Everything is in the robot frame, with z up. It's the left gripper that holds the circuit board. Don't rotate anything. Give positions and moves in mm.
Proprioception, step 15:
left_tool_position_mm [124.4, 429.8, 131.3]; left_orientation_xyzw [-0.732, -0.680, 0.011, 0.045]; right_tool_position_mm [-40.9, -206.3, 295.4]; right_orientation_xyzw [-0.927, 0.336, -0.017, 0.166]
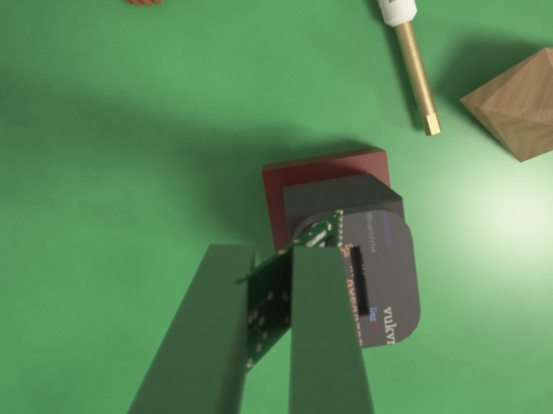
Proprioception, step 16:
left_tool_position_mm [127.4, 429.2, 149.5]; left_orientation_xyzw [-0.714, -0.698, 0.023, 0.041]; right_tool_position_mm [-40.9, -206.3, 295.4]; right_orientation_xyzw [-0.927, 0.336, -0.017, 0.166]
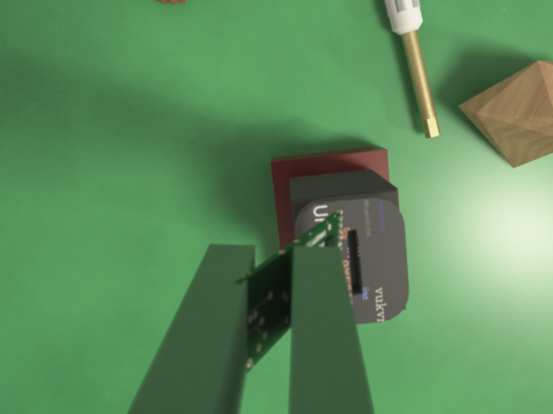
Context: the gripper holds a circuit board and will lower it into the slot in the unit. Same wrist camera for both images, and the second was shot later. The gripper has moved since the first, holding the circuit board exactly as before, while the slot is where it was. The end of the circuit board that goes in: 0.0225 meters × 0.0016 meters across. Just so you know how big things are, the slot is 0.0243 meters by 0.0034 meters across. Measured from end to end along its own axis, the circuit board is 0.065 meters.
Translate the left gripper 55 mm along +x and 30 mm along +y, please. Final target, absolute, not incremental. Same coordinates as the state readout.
[182.4, 459.2, 149.5]
